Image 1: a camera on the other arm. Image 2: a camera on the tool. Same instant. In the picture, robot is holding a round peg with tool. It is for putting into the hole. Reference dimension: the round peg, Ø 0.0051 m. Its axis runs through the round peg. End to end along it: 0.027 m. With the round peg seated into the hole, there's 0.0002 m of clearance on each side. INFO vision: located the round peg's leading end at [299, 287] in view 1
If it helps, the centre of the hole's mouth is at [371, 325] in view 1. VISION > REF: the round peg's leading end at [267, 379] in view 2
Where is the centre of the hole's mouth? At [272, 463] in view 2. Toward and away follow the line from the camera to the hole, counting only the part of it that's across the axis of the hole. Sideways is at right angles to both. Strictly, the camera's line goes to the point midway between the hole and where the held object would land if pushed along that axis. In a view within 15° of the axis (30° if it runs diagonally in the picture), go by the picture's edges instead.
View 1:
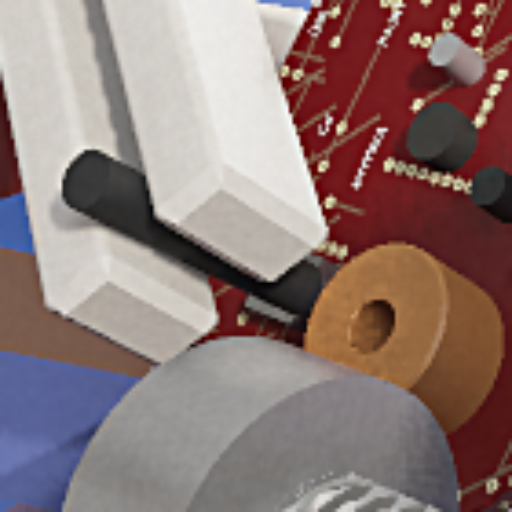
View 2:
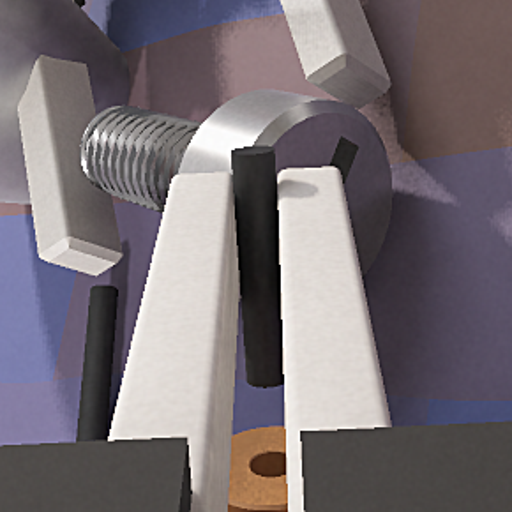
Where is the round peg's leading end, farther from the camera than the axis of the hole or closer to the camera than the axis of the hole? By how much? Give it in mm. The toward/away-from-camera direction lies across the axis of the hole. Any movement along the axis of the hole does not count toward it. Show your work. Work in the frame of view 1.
View 1: leading end at [299, 287], hole at [371, 325]
View 2: leading end at [267, 379], hole at [272, 463]
Let g be the gap along the axis, d the offset away from view 1's camera, and s the offset downward in view 1
s ≈ 0.3 mm
In view 1 it looks 7.3 mm out along the axis: 0.71 g + 0.7 d = 7.3
In view 2 it looks 9.4 mm out along the axis: 0.85 g - 0.46 d + 0.26 s = 9.4
Solving: g = 10.7 mm, d = -0.4 mm
Answer: 0.4 mm closer
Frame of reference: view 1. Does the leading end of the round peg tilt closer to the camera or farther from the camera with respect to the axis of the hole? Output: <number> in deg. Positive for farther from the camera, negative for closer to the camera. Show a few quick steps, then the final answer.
Leading end at [299, 287]
20 mm back along its center line: [149, 212]
If it were straight, that would be at [142, 196]
The difference has a component of 13.1 px closer to the camera
At about 7.51 px/mm, that's 13.1 / 7.51 = 1.7 mm
Its rear end leans asin(1.7 / 20) = 5° that way, so its leading end points farther from the camera
Answer: +5
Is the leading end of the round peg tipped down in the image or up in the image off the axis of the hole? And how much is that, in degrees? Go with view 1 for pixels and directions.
2° up
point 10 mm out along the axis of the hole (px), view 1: [303, 286]
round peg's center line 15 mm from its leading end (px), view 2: [259, 255]
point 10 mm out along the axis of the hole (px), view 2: [268, 387]
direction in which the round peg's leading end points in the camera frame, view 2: [0.06, 0.99, 0.13]
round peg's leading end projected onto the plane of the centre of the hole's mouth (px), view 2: [272, 460]
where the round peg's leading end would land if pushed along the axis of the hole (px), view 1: [372, 330]
